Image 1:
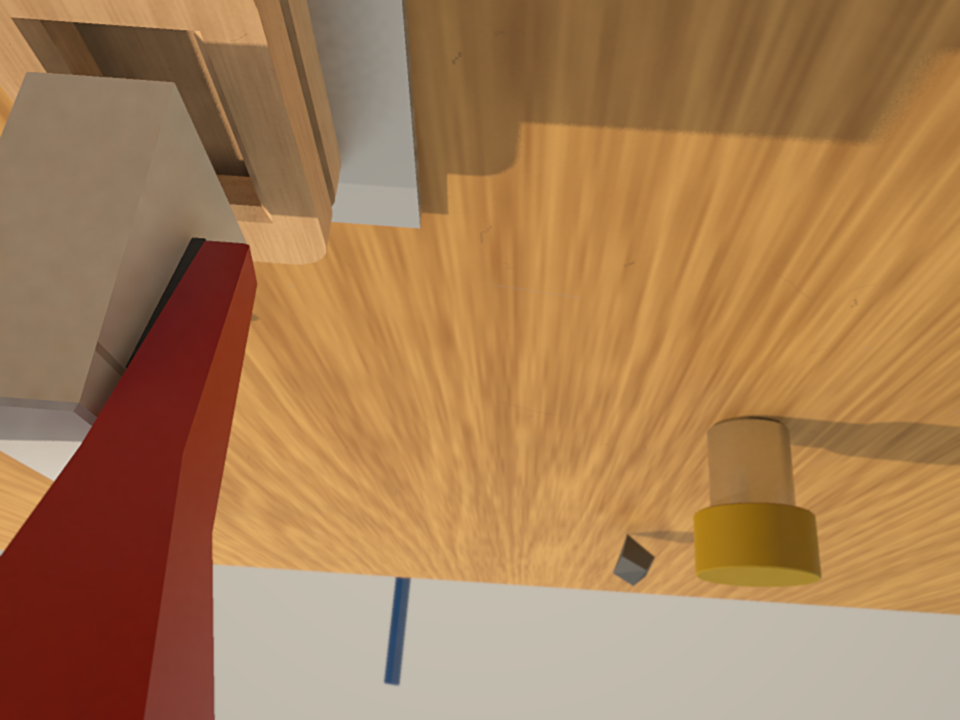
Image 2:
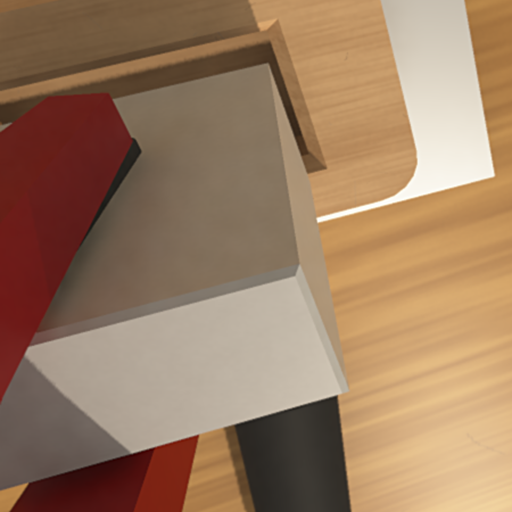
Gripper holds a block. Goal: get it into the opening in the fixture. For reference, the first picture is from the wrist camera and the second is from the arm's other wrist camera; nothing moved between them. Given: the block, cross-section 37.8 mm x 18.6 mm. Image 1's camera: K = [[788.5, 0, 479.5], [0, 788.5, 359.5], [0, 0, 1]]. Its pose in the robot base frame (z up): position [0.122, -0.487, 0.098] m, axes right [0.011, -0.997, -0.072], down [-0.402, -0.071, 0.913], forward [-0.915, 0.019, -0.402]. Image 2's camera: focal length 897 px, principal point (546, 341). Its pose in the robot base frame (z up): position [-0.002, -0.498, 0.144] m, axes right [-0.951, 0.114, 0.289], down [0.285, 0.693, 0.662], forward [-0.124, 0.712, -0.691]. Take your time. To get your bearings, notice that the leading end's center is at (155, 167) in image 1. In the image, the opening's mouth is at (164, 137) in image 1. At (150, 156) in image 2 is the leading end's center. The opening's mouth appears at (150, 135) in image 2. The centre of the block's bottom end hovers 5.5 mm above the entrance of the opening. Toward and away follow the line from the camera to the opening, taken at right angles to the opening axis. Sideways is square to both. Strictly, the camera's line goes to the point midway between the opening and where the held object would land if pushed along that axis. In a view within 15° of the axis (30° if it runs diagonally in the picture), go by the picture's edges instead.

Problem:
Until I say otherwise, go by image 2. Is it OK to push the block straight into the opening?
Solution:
Yes. It's lined up and straight, so slide it straight in.
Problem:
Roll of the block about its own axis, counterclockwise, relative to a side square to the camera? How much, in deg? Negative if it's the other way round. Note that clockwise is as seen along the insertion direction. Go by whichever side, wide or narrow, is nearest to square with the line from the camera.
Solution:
24.1
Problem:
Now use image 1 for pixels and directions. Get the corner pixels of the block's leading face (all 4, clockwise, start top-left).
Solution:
(37, 72), (172, 82), (243, 239), (142, 231)
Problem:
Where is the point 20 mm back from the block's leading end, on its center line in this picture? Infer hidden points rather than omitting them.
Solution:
(120, 285)
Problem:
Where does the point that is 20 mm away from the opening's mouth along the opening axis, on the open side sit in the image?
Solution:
(130, 251)
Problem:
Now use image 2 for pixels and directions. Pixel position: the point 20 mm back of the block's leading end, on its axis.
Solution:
(146, 244)
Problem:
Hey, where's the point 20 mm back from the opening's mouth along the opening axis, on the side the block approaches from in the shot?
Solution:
(148, 217)
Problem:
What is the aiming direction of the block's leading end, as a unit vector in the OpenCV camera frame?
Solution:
[-0.28, -0.66, 0.69]
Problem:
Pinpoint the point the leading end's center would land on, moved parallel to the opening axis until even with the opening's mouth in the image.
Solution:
(150, 136)
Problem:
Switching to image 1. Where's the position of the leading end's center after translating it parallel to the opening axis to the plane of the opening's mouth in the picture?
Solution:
(163, 137)
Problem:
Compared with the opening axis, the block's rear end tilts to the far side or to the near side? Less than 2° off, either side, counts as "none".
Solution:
none
